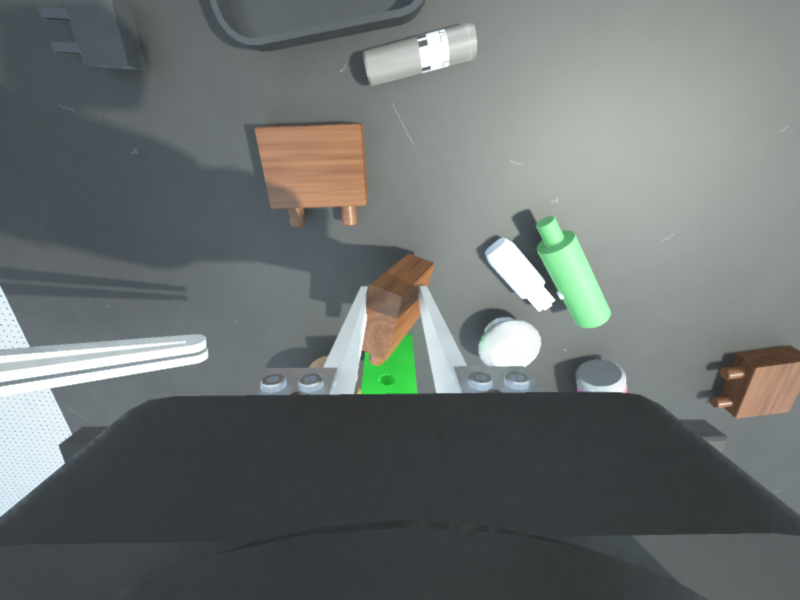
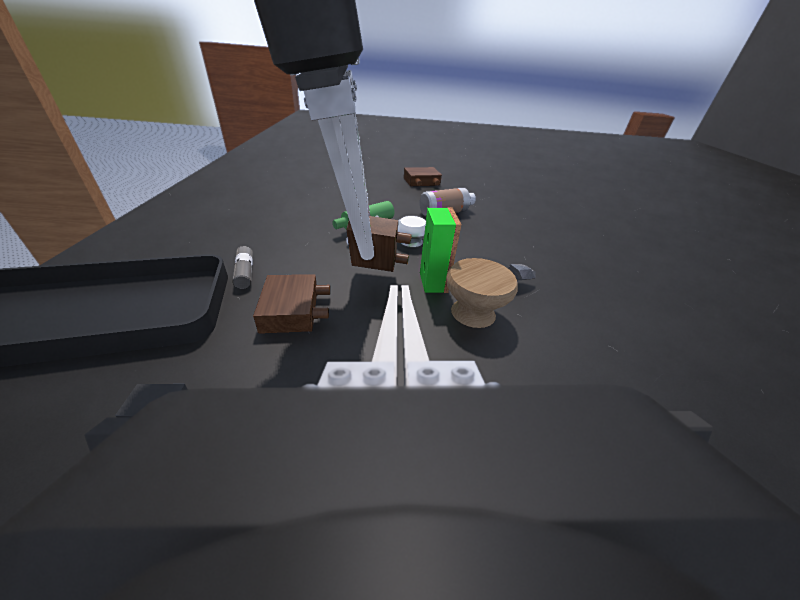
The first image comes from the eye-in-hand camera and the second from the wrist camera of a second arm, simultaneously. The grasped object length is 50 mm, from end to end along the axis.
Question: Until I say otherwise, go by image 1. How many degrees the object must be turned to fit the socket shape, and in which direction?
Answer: 24° counterclockwise
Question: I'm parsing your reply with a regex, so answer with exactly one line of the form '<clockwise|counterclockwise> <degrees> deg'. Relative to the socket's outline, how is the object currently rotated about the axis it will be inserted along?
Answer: clockwise 24 deg
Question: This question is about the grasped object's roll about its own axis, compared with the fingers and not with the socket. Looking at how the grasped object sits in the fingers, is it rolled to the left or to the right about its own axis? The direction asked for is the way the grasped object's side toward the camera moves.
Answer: Left
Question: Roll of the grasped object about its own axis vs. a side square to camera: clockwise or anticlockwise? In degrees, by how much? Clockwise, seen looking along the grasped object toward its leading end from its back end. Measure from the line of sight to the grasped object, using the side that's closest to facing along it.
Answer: 16° clockwise
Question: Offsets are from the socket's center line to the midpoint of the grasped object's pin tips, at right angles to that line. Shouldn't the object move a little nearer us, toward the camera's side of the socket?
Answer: No
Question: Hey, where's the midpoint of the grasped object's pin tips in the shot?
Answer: [386, 347]
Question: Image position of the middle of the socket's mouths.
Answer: [387, 363]
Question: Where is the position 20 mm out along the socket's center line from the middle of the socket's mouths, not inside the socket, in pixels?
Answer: [386, 336]
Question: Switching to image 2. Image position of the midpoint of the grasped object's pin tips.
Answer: [409, 249]
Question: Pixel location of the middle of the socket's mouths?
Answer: [426, 253]
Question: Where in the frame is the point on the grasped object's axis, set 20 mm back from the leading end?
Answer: [386, 246]
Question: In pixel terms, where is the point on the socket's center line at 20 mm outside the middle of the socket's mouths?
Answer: [402, 253]
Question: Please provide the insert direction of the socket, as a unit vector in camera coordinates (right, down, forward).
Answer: [0.99, -0.01, 0.12]
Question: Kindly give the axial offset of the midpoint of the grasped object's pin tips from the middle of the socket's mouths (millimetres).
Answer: 14.4
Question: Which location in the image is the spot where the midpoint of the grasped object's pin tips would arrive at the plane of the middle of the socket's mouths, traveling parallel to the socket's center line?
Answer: [426, 250]
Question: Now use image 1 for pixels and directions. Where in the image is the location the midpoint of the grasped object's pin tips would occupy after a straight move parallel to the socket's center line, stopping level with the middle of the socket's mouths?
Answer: [387, 366]
